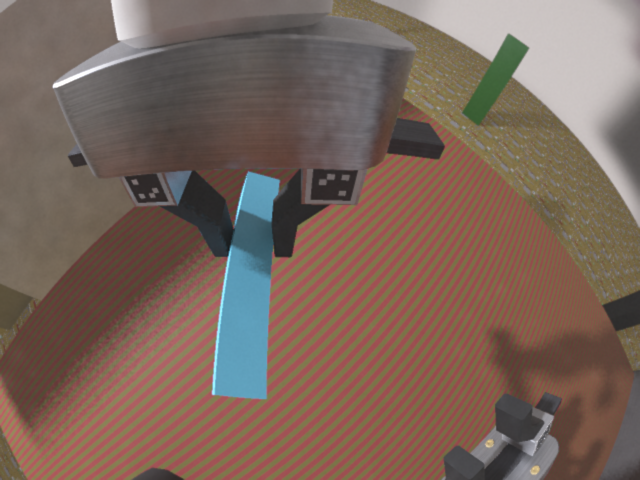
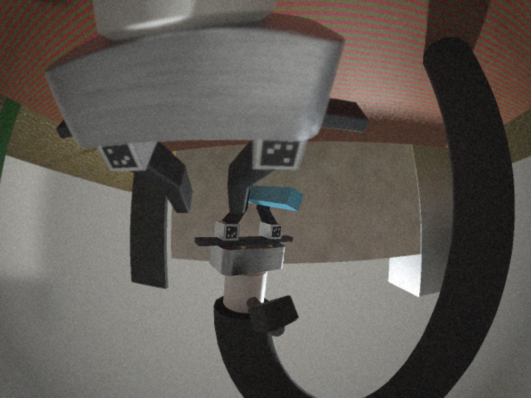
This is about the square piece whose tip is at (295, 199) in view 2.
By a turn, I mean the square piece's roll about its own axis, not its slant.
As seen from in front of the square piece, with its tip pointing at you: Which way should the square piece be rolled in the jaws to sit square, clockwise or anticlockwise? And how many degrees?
19 degrees anticlockwise
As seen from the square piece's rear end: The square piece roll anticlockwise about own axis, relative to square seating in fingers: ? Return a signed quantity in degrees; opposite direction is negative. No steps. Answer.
19
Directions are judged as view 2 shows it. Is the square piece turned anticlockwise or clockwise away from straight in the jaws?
Clockwise
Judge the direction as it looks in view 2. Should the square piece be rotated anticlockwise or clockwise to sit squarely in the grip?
Anticlockwise
